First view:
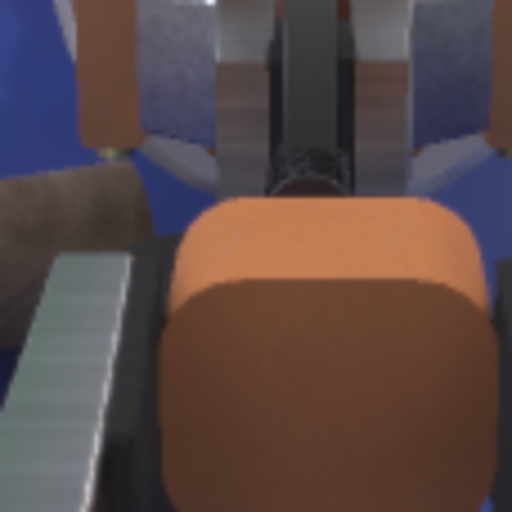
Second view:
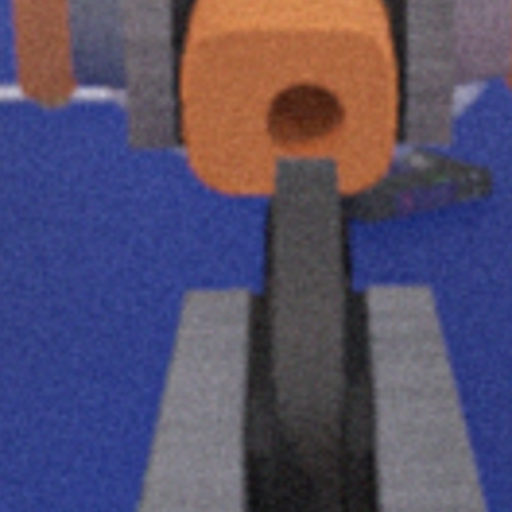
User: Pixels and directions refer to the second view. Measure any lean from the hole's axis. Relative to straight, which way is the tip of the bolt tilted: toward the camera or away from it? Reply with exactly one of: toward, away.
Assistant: toward
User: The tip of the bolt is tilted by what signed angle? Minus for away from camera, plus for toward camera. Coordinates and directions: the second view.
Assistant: +5°
